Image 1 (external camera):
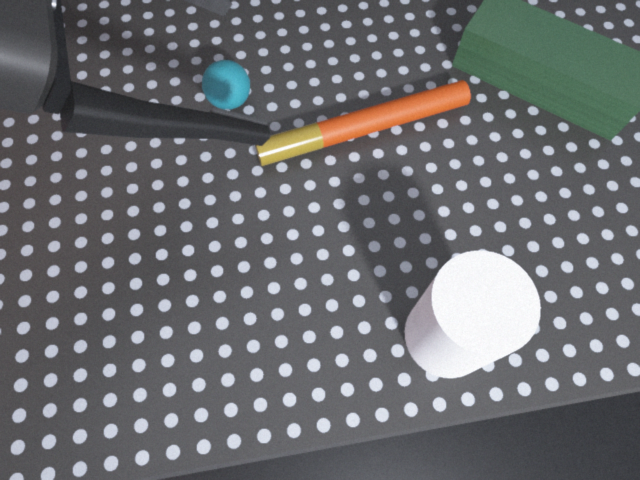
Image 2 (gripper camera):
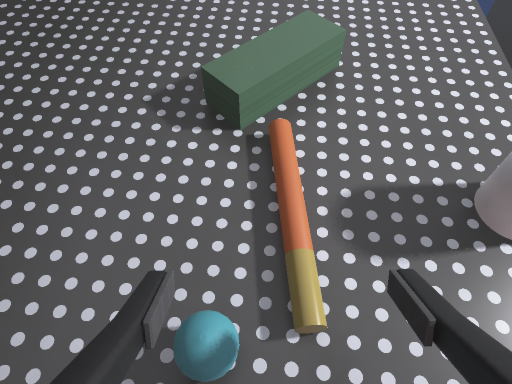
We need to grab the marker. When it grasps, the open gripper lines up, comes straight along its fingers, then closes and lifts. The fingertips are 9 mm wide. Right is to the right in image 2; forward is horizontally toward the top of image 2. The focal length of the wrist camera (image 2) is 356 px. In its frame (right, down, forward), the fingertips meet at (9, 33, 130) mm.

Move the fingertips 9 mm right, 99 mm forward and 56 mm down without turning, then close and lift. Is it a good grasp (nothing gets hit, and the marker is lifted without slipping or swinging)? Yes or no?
Yes

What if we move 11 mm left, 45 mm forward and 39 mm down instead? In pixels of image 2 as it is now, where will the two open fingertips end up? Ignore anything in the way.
(179, 226) and (327, 225)

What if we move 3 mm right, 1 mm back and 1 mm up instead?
(181, 283) and (398, 282)
